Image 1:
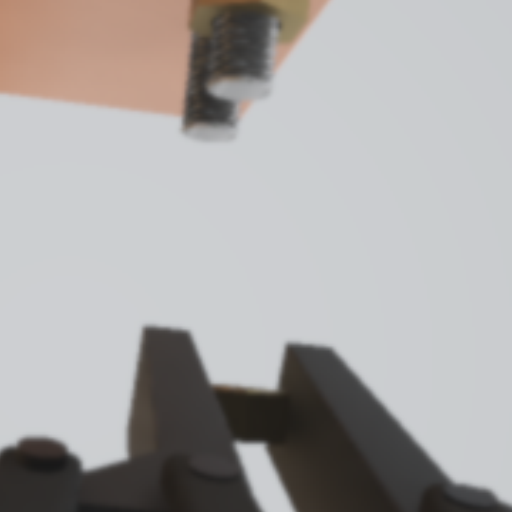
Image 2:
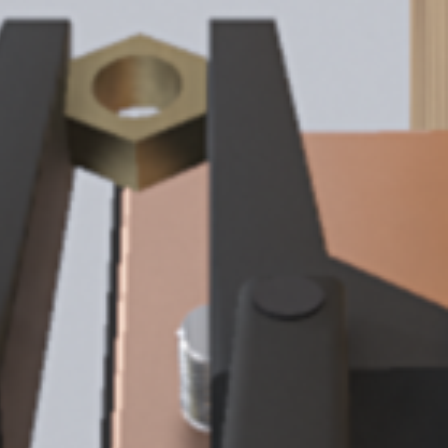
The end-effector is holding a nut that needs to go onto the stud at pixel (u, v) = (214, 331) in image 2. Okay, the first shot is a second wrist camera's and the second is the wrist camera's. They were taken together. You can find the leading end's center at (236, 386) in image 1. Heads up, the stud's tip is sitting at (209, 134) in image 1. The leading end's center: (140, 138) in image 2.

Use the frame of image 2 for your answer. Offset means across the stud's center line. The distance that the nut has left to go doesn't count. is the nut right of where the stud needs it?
no
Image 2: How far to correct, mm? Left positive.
-7.0 mm
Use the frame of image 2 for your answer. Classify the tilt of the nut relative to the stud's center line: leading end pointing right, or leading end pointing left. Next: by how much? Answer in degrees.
Right, 1 degree
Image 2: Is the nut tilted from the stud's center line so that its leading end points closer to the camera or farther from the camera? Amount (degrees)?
Closer, 5 degrees
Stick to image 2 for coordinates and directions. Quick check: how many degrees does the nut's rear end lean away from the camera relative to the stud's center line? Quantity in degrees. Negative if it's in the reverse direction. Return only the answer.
+5
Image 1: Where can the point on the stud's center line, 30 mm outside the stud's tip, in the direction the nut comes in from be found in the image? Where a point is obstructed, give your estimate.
(186, 356)
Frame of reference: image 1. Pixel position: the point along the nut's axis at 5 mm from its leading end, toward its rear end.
(232, 424)
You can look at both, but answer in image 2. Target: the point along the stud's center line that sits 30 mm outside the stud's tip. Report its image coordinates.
(214, 154)
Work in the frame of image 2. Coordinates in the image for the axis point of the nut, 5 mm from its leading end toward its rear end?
(138, 99)
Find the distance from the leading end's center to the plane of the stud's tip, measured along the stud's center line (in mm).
33.3 mm
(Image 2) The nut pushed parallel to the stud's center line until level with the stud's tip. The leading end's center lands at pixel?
(151, 337)
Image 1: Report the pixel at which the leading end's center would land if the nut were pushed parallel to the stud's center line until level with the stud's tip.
(261, 139)
